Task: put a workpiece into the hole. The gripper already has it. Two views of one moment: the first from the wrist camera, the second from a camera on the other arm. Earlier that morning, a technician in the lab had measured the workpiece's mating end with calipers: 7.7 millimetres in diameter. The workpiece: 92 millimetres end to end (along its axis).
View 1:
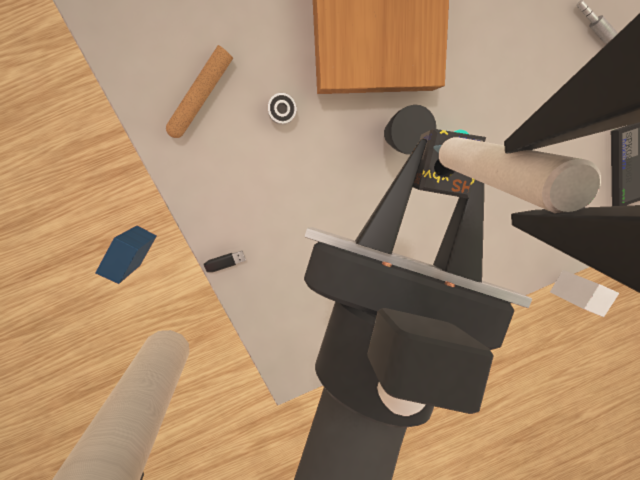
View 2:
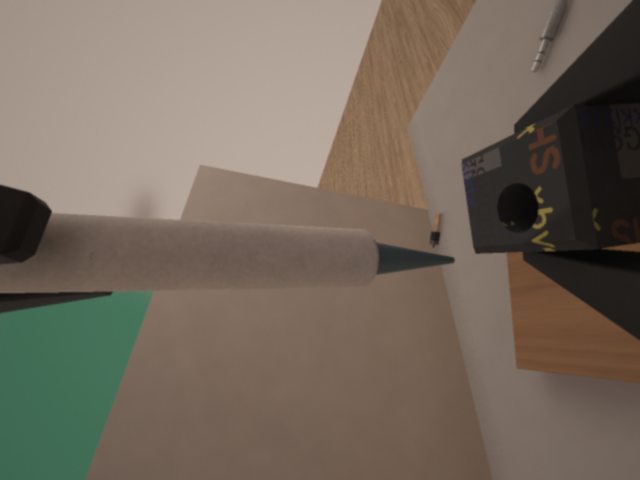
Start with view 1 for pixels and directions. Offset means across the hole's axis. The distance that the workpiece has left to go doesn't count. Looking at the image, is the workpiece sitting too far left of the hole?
Yes
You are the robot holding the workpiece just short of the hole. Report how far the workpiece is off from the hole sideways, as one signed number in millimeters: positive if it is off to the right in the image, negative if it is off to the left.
-8.8 mm
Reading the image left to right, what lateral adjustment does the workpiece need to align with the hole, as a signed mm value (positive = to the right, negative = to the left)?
+8.8 mm
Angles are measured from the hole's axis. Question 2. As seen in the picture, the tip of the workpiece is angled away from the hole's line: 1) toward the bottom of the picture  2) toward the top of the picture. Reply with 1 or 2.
2
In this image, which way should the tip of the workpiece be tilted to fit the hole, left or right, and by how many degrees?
Right, 6 degrees
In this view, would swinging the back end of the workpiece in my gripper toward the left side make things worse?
No
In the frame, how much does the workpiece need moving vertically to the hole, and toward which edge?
9.3 mm, toward the bottom edge
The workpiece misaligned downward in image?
No
